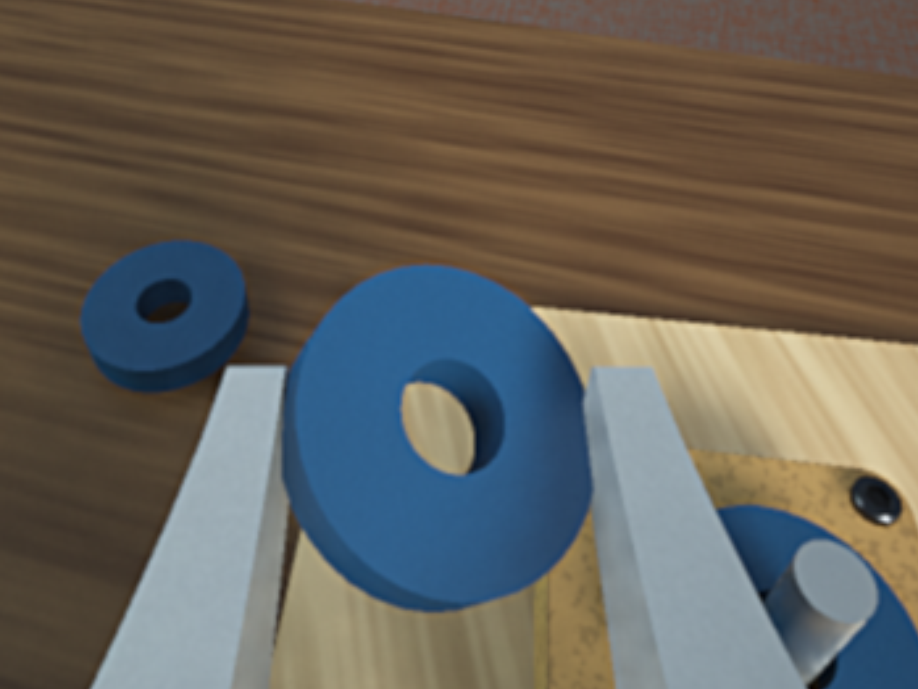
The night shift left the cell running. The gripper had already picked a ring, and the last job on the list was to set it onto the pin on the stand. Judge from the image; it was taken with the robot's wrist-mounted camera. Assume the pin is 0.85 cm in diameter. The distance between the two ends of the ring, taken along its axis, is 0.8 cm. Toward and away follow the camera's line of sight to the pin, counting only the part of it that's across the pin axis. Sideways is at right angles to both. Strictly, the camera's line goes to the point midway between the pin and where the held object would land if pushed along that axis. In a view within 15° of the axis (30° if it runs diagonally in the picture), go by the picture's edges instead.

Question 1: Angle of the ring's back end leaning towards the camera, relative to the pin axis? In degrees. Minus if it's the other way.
+1
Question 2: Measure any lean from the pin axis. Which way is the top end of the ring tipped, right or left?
It's tipped right.
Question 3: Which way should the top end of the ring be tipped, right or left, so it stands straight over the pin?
It should be tipped left.
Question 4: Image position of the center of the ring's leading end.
[426, 435]
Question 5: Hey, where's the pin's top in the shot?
[835, 580]
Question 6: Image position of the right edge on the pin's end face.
[877, 600]
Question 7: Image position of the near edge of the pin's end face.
[829, 617]
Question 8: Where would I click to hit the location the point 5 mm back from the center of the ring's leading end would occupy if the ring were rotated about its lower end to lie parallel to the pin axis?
[426, 411]
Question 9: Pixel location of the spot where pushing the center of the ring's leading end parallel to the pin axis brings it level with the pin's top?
[425, 490]
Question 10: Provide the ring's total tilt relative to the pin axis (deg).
25°
